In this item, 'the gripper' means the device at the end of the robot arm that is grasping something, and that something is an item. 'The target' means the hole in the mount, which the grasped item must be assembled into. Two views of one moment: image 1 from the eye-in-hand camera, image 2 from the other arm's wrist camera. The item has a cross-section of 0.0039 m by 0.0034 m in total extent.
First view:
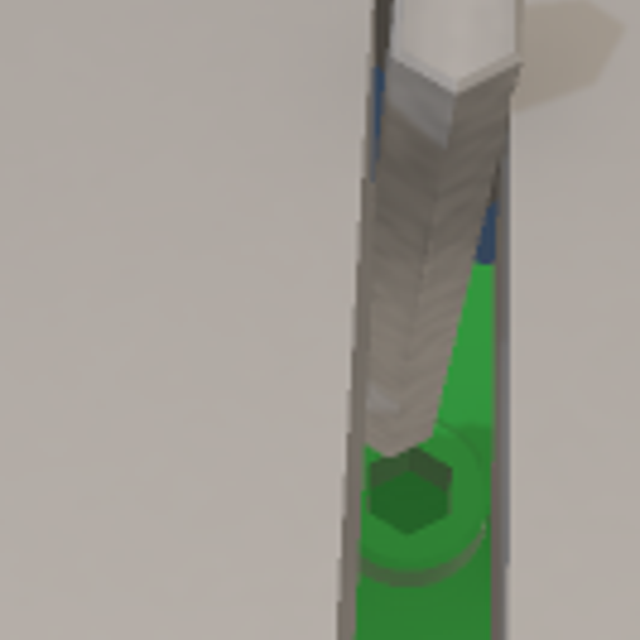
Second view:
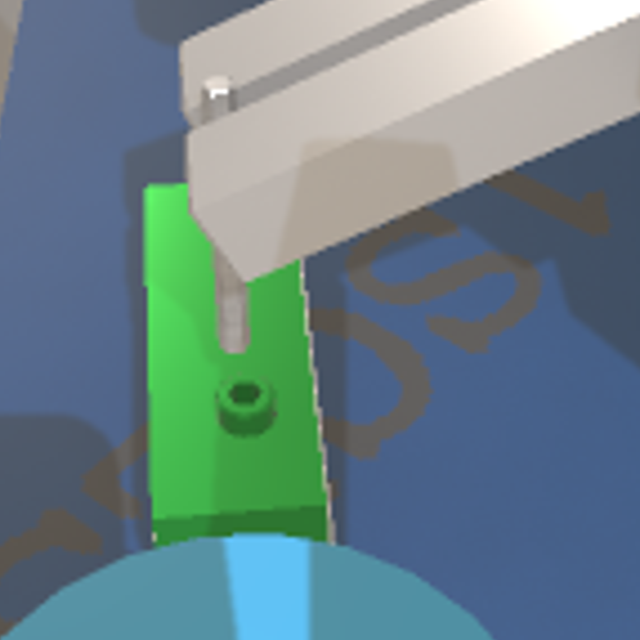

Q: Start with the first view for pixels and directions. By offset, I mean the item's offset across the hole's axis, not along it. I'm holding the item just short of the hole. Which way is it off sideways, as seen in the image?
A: Left.
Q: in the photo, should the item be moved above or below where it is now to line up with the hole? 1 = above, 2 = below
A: 2
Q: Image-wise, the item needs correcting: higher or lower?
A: Lower
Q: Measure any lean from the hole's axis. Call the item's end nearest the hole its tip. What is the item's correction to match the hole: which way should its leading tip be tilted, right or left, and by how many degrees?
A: Right, 1.9 degrees
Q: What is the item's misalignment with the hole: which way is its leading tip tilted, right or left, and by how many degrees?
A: Left, 1.9 degrees
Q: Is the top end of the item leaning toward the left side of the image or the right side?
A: Right side
